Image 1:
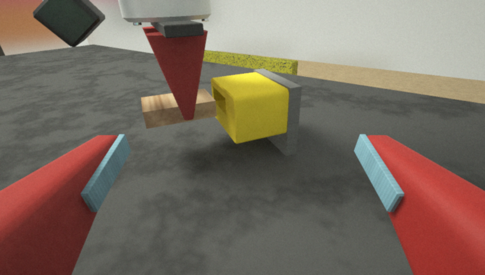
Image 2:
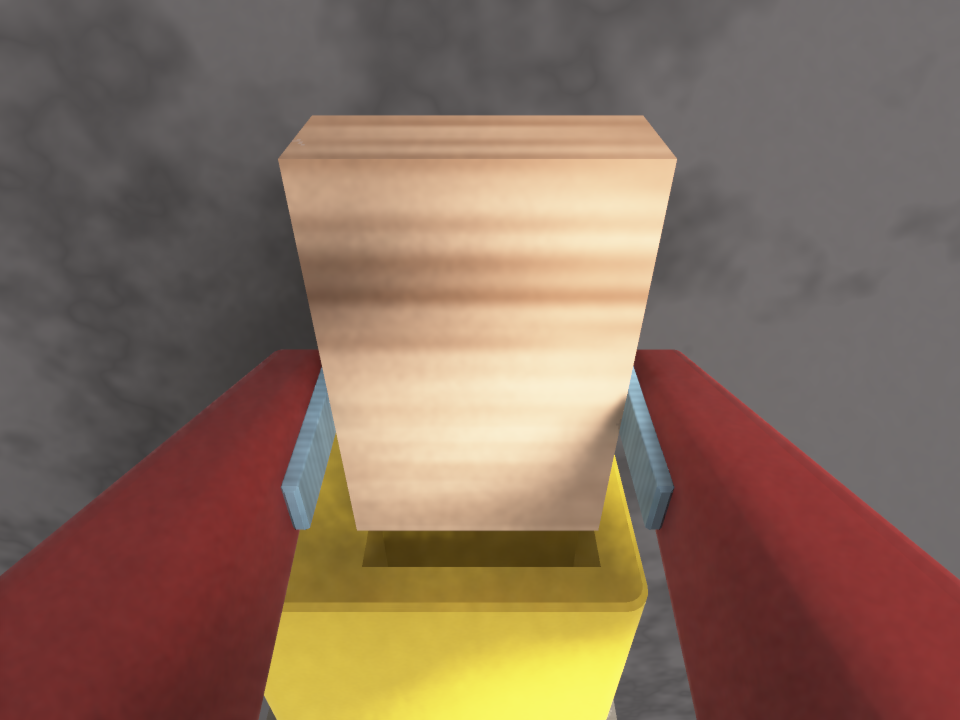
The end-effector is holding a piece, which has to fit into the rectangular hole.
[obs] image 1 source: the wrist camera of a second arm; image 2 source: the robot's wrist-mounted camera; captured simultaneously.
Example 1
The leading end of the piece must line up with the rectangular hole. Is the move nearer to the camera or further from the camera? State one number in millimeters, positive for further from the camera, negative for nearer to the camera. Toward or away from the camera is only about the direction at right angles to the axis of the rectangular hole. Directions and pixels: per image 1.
0.5
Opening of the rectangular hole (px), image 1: (219, 99)
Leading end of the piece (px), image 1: (210, 101)
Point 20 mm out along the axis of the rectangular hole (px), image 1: (196, 103)
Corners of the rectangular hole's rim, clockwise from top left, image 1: (212, 86), (225, 98), (226, 115), (214, 101)
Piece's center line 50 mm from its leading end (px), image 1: (148, 111)
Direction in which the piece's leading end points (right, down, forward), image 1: [0.93, -0.20, 0.31]
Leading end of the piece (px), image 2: (477, 493)
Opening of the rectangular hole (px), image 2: (481, 526)
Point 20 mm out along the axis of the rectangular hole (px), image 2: (481, 439)
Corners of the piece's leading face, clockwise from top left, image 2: (370, 461), (584, 461), (598, 530), (357, 530)
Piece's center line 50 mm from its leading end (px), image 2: (477, 174)
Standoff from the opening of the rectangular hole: 7.9 mm
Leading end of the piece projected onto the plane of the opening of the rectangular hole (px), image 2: (477, 525)
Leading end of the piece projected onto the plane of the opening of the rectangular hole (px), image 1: (219, 100)
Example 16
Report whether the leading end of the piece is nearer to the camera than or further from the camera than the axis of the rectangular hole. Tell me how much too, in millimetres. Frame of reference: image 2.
Further, 0.2 mm
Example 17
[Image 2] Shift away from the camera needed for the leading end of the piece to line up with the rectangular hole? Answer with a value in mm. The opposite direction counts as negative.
-0.2
